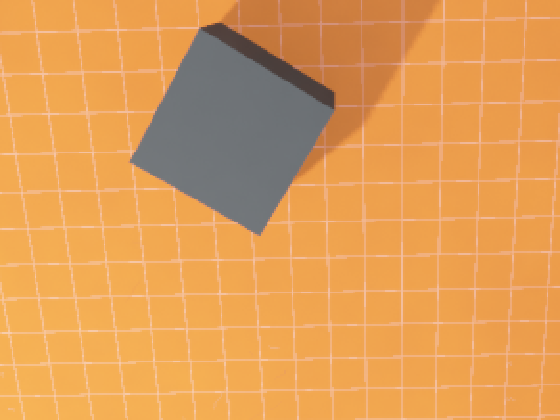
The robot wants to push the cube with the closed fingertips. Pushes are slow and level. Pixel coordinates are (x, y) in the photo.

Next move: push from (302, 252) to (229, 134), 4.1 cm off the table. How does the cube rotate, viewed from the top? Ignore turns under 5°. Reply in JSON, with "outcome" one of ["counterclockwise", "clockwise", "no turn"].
{"outcome": "clockwise"}
